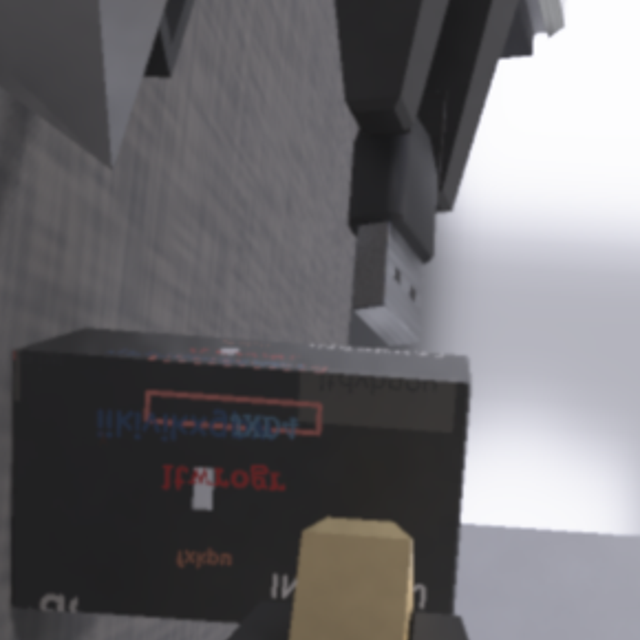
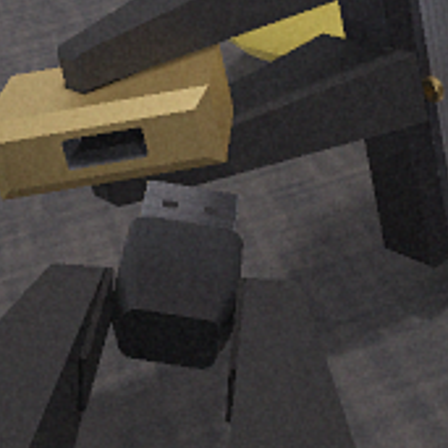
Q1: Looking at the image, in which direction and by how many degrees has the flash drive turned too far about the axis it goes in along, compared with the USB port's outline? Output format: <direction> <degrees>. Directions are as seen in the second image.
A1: clockwise 21

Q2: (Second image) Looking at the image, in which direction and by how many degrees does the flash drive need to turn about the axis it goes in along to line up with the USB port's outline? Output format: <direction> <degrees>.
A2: counterclockwise 21

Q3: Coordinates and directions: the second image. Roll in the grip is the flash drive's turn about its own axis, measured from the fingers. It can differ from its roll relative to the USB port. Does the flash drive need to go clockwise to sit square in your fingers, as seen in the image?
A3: No

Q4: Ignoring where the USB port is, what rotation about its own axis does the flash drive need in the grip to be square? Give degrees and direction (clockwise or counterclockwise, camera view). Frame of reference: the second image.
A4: 6° counterclockwise

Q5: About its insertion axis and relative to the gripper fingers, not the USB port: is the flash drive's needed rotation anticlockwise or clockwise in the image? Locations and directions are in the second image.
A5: anticlockwise

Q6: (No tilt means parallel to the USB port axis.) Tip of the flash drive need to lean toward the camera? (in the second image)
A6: No

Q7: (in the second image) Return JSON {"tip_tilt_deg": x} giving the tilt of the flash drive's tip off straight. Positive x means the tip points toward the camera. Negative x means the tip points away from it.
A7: {"tip_tilt_deg": 2}

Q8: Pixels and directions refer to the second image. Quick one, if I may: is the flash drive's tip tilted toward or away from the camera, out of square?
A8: Toward

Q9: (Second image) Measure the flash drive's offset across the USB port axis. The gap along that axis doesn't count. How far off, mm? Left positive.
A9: -13.7 mm

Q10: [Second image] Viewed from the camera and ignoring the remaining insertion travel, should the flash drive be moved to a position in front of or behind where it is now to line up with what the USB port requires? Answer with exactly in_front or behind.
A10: behind

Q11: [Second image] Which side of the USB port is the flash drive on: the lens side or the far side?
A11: the lens side
